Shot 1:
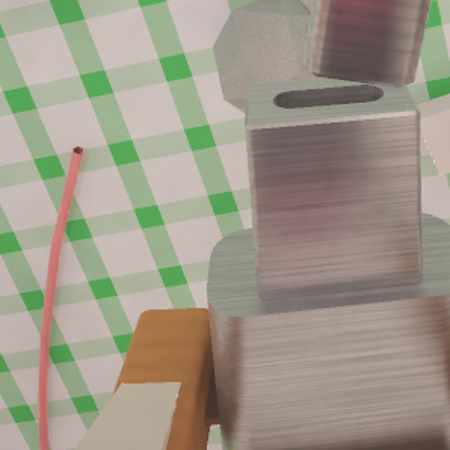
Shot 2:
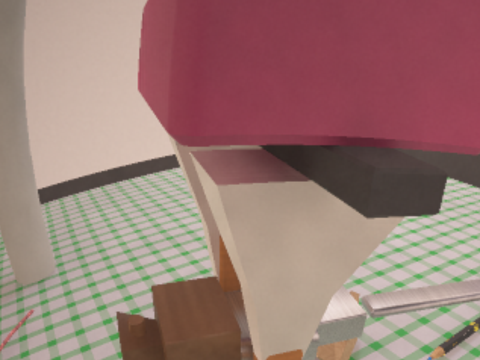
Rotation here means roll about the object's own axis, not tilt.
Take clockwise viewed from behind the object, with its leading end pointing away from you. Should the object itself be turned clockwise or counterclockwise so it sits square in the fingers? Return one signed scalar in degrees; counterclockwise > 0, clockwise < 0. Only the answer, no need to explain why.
5
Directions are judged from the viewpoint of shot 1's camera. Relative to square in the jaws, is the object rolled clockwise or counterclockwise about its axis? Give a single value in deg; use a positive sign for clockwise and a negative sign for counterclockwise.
-5
